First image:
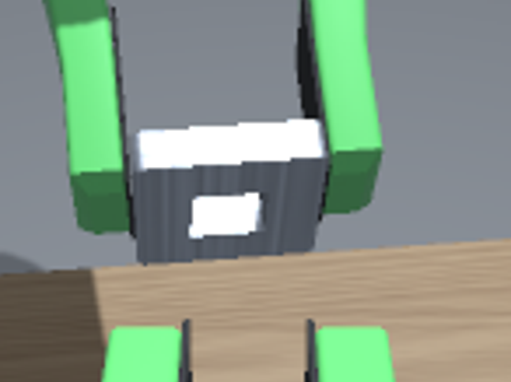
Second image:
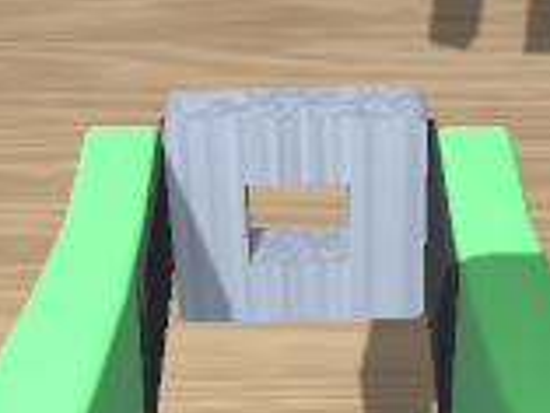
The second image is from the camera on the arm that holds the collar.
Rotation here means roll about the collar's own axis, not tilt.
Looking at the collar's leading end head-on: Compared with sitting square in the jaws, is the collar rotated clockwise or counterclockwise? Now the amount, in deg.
clockwise, 1 degree
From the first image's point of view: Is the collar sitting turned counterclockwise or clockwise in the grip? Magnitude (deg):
clockwise, 1 degree
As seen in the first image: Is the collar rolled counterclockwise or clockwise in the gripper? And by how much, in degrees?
clockwise, 1 degree
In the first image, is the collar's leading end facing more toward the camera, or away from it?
toward
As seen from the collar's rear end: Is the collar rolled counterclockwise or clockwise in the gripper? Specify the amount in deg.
counterclockwise, 1 degree
